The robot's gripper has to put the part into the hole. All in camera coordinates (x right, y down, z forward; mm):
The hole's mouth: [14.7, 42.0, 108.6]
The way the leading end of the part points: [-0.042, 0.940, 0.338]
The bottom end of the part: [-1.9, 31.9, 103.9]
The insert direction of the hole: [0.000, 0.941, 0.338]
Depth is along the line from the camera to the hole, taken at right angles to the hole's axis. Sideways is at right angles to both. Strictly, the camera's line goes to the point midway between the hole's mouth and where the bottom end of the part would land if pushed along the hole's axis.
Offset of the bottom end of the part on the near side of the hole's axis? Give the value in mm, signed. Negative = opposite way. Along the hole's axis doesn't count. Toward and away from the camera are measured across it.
2.2
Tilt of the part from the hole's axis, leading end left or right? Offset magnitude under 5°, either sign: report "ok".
ok
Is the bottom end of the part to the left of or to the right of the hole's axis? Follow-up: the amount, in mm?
16.4 mm left
